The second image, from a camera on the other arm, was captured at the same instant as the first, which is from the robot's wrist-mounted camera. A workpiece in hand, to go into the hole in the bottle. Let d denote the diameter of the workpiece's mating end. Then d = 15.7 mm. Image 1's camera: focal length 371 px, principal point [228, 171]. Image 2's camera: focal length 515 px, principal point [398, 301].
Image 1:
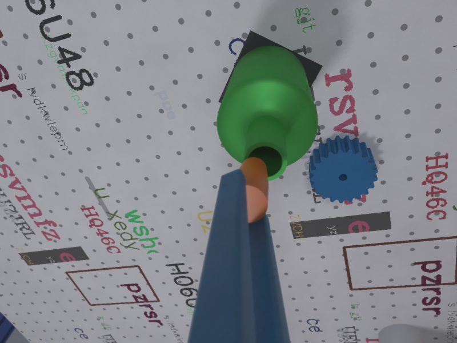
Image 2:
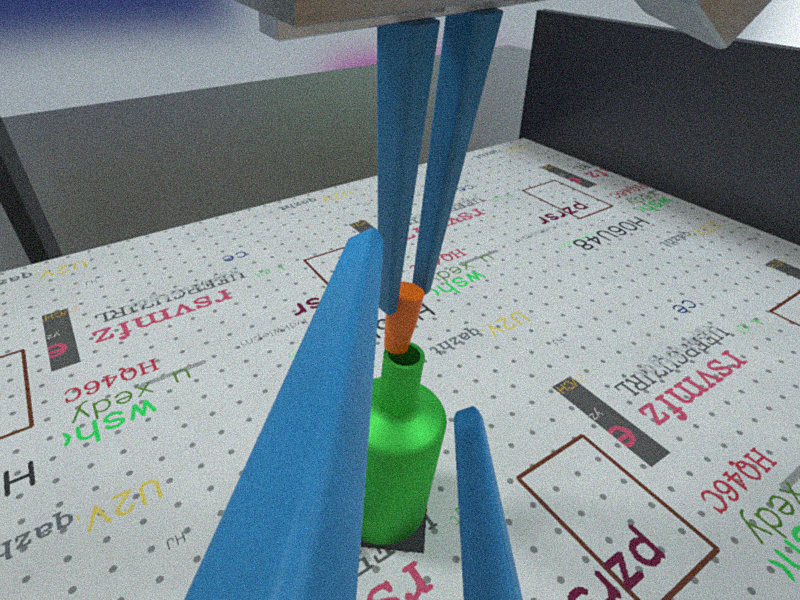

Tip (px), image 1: [253, 169]
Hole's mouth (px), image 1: [264, 162]
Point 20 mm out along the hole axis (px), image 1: [263, 184]
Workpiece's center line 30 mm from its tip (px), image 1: [247, 200]
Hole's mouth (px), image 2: [404, 354]
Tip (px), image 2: [395, 346]
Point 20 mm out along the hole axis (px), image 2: [409, 323]
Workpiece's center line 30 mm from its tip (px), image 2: [405, 296]
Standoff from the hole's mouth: 0.2 cm
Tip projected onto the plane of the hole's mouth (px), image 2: [395, 348]
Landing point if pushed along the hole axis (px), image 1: [253, 167]
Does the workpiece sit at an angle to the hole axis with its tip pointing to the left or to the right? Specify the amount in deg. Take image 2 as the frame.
Left, 3°
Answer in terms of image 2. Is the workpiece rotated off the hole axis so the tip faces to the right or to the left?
Left
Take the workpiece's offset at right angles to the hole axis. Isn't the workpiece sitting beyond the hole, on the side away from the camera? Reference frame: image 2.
Yes
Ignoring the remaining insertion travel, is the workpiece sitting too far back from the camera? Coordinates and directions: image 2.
Yes.
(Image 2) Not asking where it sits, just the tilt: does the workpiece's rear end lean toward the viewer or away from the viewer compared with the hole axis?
Away
